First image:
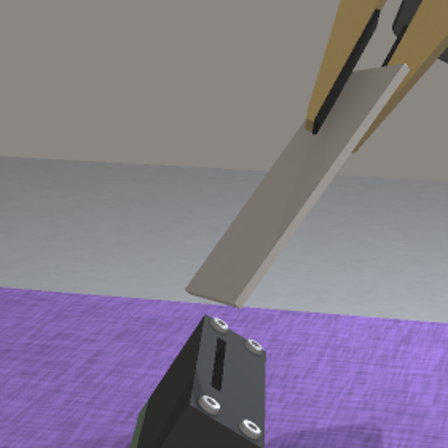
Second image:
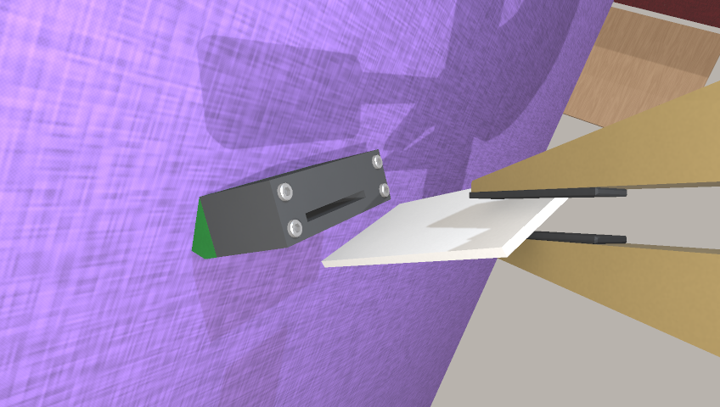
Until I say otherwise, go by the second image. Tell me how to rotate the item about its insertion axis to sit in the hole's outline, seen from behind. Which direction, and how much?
Clockwise, 13 degrees
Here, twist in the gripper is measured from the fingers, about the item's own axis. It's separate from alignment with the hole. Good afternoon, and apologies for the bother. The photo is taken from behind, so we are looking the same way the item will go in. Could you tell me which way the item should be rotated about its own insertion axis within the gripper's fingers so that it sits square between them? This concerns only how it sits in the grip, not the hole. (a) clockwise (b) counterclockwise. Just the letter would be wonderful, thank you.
a
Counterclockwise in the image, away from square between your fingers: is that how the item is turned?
Yes
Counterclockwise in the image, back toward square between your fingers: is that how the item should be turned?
No
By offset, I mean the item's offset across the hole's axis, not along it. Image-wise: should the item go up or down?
Up
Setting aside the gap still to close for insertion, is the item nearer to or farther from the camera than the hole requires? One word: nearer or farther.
nearer
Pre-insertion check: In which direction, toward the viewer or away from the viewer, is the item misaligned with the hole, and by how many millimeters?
Toward the viewer, 5.6 mm
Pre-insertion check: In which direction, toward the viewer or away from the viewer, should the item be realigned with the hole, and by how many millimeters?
Away from the viewer, 5.6 mm
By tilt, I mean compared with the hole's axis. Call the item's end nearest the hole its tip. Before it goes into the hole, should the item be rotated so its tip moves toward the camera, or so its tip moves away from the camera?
It should be rotated so its tip moves toward the camera.
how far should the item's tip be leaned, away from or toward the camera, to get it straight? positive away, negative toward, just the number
-24°
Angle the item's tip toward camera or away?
toward
